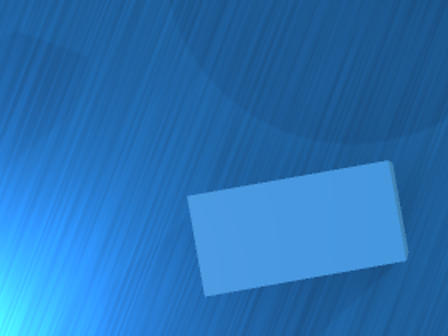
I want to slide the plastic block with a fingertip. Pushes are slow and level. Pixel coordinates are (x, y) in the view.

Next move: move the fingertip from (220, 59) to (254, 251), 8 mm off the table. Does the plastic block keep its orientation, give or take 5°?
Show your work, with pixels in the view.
In the view, it goes mostly down.
The center of mass is at (304, 225).
The push's line passes left of the center of mass.
Pushing down, left of the center of mass, turns it counterclockwise.
Answer: No
